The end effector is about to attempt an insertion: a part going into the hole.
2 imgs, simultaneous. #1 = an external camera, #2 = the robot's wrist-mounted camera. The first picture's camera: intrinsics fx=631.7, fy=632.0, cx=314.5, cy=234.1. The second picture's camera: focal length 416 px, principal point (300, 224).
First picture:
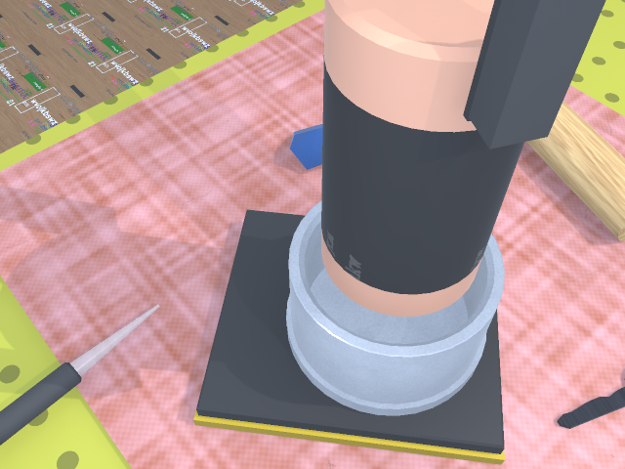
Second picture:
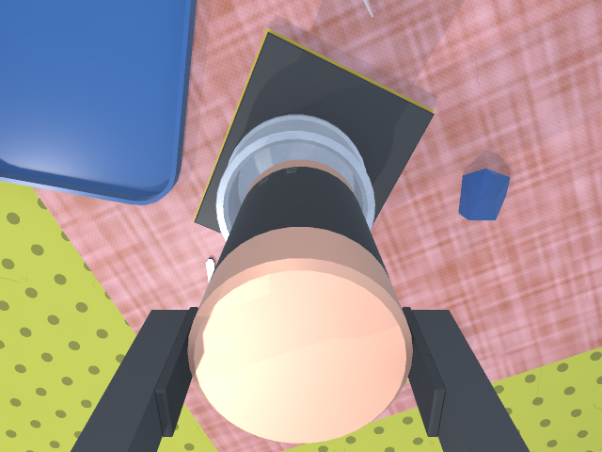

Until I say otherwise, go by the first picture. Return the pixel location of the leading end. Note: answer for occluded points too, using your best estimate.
(398, 251)
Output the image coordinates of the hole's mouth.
(395, 258)
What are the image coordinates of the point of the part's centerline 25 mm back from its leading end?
(407, 205)
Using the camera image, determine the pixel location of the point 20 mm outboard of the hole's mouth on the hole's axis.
(402, 223)
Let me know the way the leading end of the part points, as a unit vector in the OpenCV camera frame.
[0.00, 0.61, 0.79]
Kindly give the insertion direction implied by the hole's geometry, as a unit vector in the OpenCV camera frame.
[0.00, 0.61, 0.79]
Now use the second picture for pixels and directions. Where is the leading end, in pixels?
(300, 215)
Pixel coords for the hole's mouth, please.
(295, 211)
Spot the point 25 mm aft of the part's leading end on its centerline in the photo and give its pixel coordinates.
(300, 236)
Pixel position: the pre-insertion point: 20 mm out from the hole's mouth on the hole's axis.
(295, 227)
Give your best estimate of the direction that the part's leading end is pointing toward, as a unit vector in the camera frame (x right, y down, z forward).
[0.00, -0.36, 0.93]
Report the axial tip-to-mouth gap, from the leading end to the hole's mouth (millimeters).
0.3
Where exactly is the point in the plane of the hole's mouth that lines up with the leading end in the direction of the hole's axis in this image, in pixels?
(300, 215)
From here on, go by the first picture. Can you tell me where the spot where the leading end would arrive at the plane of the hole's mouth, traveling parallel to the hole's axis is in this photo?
(398, 252)
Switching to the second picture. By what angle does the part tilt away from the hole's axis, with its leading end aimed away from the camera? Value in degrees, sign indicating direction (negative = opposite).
0
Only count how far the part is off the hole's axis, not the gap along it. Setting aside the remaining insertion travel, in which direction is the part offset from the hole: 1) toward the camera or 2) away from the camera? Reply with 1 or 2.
2
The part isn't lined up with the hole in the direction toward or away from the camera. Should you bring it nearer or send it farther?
Nearer
